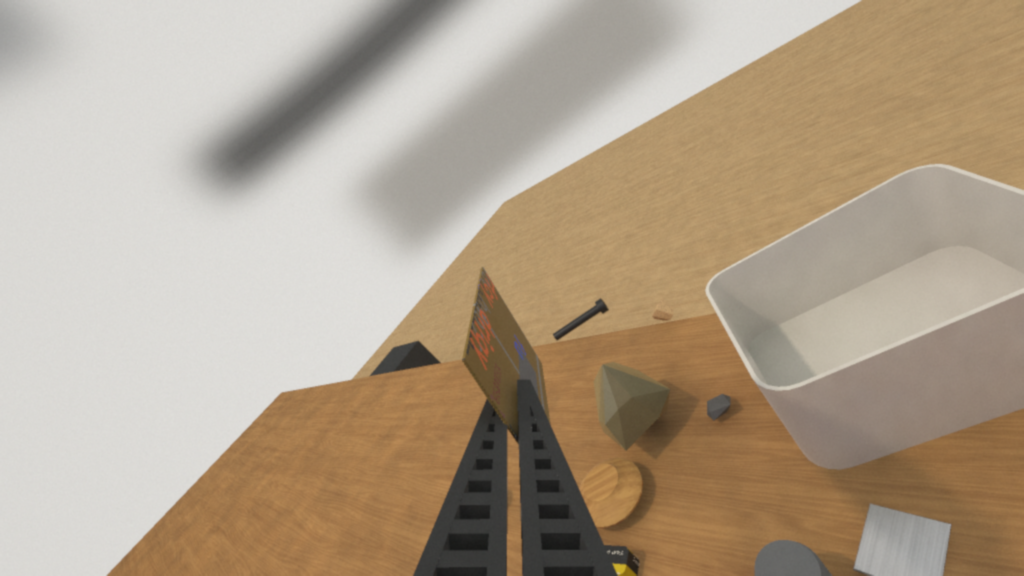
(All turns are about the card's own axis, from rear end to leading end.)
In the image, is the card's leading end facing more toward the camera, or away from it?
away

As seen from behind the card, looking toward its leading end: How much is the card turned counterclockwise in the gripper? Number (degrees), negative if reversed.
+29

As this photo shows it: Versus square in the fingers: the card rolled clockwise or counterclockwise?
counterclockwise
